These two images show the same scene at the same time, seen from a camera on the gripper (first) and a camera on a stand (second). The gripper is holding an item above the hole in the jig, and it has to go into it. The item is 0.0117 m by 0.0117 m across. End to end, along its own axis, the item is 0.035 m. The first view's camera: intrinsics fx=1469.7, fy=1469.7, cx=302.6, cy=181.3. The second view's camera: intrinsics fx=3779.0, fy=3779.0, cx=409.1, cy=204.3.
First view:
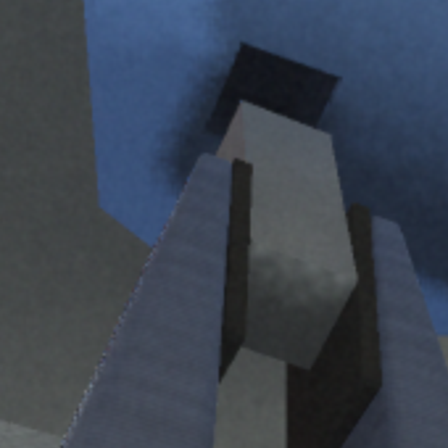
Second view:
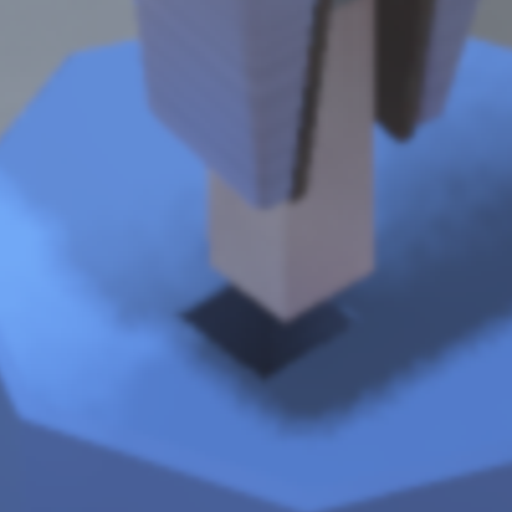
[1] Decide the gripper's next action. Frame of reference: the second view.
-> Turn the item 2° counterclockwise, as seen from its tail end. Move the item 2 mm left and 2 mm away from the camera. Then slide it straight in.
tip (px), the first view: (266, 157)
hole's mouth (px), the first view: (271, 105)
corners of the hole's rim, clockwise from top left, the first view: (242, 44), (339, 78), (299, 164), (204, 132)
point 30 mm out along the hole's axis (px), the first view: (281, 227)
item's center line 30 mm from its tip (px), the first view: (278, 284)
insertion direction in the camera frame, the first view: [-0.05, -0.49, 0.87]
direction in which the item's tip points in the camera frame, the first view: [-0.06, -0.45, 0.89]
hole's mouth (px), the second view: (267, 316)
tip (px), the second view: (291, 267)
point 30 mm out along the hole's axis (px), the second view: (271, 87)
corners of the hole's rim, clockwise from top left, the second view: (177, 313), (271, 257), (357, 319), (264, 377)
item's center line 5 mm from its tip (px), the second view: (290, 229)
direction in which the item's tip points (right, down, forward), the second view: [-0.01, 0.78, 0.63]
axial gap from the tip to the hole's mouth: 8 mm
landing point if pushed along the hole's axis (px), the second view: (289, 330)
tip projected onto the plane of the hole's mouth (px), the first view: (264, 126)
